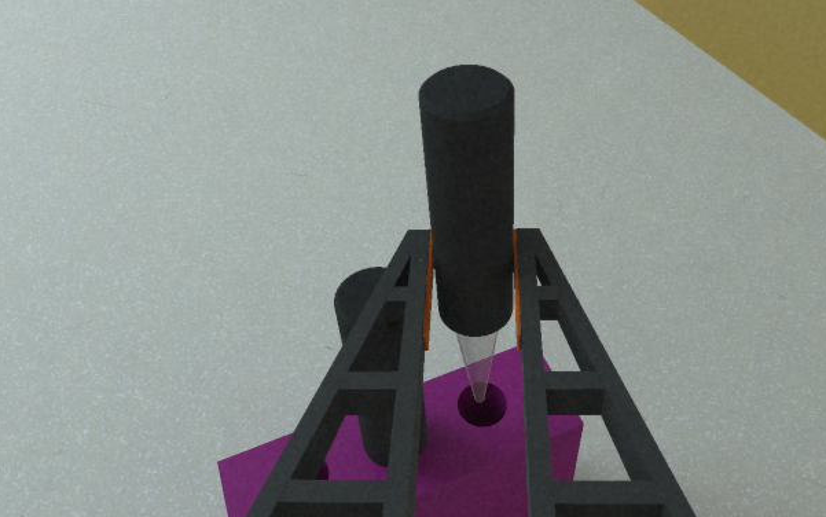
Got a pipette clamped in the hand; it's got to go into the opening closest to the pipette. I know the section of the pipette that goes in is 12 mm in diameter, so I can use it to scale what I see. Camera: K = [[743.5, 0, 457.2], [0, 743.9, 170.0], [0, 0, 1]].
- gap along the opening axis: 10.4 mm
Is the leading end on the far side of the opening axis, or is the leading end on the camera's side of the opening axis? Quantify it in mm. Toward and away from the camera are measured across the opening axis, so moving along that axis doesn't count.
4.6 mm to the camera's side
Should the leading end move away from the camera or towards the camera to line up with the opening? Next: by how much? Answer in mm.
4.6 mm away
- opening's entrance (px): (482, 404)
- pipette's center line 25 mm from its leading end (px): (476, 338)
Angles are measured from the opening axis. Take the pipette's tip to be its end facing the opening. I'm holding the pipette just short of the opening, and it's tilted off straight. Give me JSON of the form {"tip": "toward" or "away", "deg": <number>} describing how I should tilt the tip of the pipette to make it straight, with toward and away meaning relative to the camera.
{"tip": "away", "deg": 2}
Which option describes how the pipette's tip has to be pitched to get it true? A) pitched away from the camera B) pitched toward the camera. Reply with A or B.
A
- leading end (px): (479, 398)
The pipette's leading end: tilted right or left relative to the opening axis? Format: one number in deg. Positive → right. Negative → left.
+1
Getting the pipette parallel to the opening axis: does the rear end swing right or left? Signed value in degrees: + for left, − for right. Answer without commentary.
-1
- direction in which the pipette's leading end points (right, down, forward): [0.04, 0.76, 0.65]
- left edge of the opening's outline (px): (457, 403)
